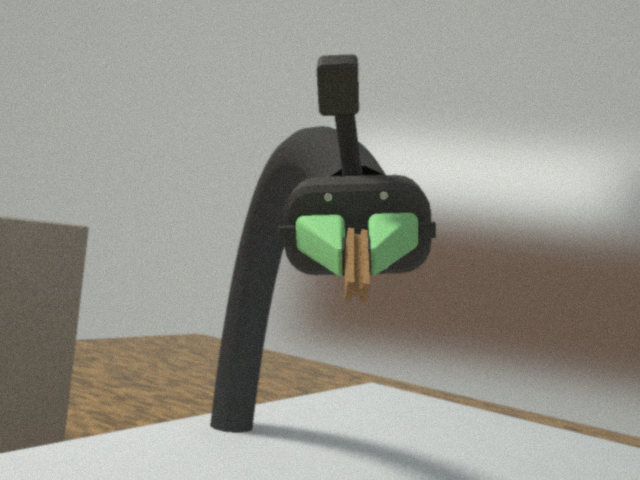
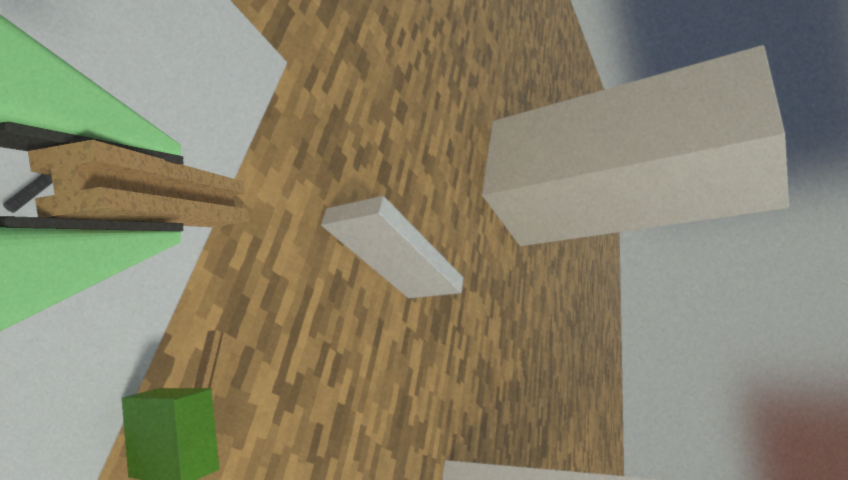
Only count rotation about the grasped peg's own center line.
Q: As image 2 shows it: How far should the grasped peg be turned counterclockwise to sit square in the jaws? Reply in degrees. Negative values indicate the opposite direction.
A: -9.1
